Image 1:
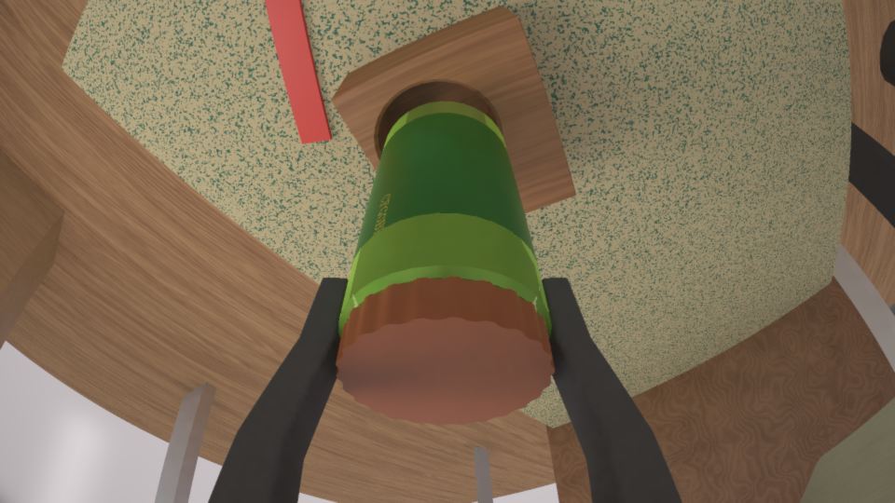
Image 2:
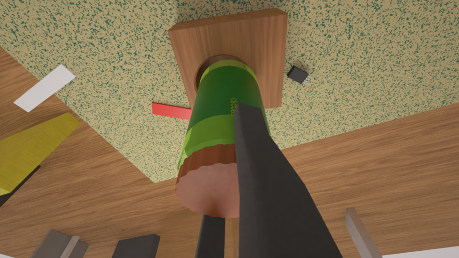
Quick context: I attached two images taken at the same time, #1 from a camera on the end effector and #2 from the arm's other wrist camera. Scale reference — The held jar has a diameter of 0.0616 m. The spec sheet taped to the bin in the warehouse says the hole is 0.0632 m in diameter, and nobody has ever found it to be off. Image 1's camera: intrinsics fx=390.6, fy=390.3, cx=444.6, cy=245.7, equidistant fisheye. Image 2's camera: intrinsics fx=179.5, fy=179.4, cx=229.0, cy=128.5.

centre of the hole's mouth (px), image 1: (438,140)
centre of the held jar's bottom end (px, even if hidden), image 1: (445,157)
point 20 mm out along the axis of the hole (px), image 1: (439,158)
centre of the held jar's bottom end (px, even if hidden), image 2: (228,87)
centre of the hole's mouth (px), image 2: (223,85)
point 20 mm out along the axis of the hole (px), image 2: (223,93)
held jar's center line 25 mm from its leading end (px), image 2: (228,100)
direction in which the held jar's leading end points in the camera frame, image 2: [0.00, -0.66, 0.75]
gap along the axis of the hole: 9.7 mm
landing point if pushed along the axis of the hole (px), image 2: (228,83)
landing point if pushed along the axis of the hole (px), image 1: (444,148)
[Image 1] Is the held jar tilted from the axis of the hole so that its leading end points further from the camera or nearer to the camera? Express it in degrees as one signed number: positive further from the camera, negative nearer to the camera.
1
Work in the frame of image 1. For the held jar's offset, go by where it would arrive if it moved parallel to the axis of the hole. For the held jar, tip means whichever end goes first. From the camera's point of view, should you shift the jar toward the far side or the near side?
The near side
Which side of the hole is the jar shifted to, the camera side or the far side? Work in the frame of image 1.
The far side, 4.8 mm.
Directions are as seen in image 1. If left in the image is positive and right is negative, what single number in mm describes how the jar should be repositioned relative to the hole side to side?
+2.7 mm
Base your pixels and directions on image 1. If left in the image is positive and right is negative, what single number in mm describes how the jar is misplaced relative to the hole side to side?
-2.7 mm
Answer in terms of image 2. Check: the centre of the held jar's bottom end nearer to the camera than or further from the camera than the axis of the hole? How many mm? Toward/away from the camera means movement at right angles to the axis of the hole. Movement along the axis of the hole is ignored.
nearer, 1.4 mm
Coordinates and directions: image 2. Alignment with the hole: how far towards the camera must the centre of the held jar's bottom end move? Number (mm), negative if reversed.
-1.4
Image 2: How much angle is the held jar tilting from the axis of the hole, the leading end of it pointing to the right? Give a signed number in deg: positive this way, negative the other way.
1
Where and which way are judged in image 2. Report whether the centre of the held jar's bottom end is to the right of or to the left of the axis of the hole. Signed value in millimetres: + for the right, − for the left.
5.3
